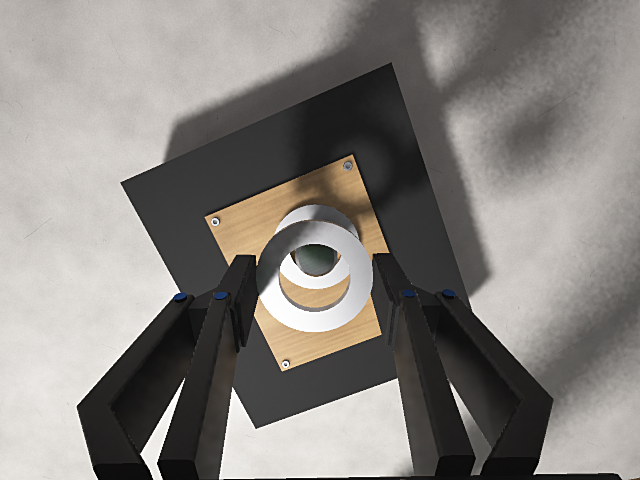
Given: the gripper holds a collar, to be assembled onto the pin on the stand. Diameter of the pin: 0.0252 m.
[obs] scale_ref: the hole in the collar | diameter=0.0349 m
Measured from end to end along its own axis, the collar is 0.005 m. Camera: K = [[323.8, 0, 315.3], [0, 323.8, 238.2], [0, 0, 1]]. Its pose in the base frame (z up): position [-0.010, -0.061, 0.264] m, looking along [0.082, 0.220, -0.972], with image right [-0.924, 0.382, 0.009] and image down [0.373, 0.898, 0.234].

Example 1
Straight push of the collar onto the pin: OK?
Yes. It's lined up and straight, so guide it straight on.
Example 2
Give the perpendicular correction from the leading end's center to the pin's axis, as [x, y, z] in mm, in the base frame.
[-1.3, 0.2, 0.0]
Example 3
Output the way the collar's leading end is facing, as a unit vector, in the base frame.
[0.00, 0.01, -1.00]
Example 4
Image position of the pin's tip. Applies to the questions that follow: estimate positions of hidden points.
[316, 257]
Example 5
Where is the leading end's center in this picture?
[314, 275]
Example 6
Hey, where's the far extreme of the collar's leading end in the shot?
[315, 326]
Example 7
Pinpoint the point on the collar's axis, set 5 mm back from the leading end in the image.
[314, 278]
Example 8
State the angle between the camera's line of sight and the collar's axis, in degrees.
19°
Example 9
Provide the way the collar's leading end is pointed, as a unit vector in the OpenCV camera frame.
[0.00, -0.22, 0.97]
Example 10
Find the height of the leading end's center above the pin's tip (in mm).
28.8 mm
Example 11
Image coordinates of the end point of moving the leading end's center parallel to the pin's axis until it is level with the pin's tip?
[314, 258]
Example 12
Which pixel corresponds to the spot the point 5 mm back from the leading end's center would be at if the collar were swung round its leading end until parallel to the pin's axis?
[314, 278]
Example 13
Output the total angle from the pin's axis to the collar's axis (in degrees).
1°
